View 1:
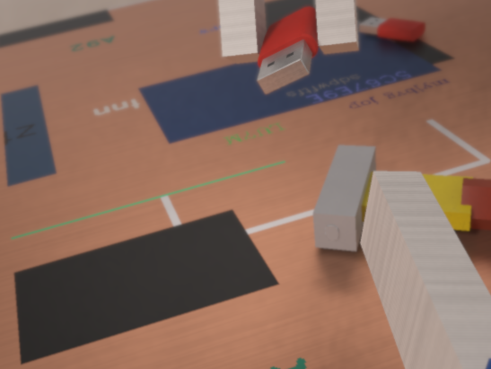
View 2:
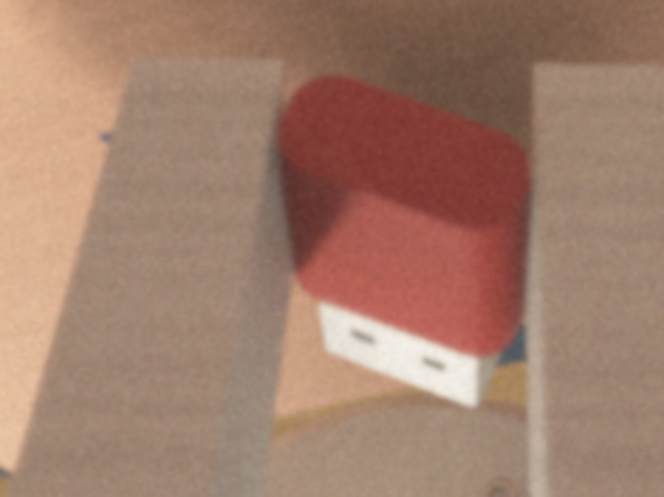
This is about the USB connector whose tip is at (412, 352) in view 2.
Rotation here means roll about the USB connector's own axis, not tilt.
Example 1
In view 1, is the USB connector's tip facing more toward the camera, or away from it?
toward

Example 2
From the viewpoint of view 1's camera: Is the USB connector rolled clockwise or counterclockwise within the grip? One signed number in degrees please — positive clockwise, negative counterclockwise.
-21
